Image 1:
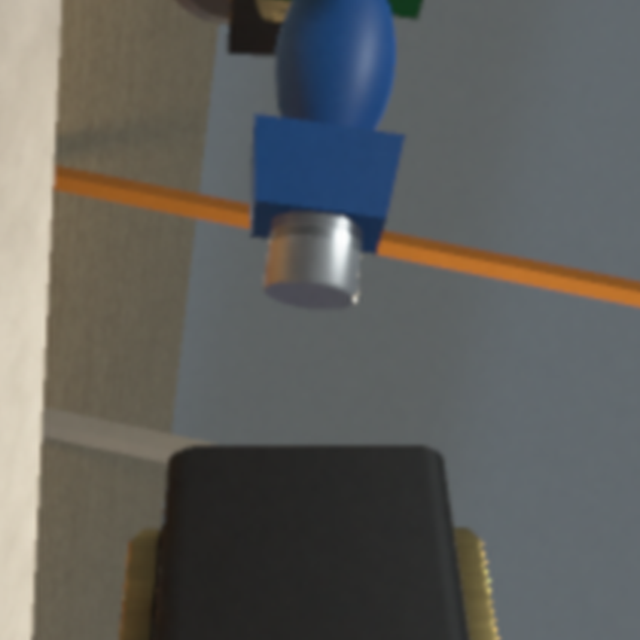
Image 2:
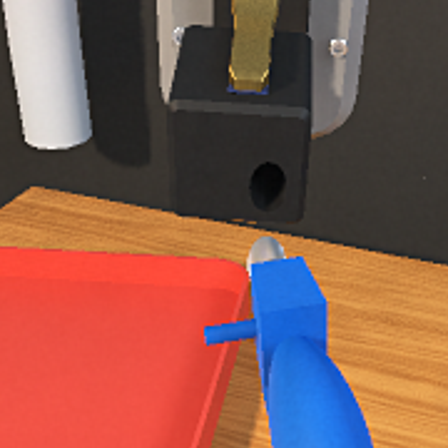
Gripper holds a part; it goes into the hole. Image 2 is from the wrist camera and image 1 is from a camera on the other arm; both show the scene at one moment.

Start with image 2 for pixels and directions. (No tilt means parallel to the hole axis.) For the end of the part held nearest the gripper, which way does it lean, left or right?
right

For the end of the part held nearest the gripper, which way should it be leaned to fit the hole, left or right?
left
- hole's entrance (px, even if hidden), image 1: [266, 480]
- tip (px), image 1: [309, 295]
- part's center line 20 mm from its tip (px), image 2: [291, 347]

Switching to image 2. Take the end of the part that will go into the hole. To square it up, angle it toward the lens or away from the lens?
Toward the lens

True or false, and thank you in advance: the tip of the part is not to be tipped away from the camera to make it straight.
True
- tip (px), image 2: [266, 262]
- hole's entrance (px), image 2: [268, 187]

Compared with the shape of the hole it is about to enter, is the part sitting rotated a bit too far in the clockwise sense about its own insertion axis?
No

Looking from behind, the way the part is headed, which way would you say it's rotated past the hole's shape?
Counterclockwise.
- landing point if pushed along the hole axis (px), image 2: [272, 166]
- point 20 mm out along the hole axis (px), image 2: [263, 262]

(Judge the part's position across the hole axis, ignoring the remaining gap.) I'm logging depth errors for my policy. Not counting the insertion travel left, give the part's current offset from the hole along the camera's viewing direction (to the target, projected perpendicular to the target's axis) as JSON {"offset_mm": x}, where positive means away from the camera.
{"offset_mm": -5.1}
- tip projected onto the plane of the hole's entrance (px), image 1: [317, 477]
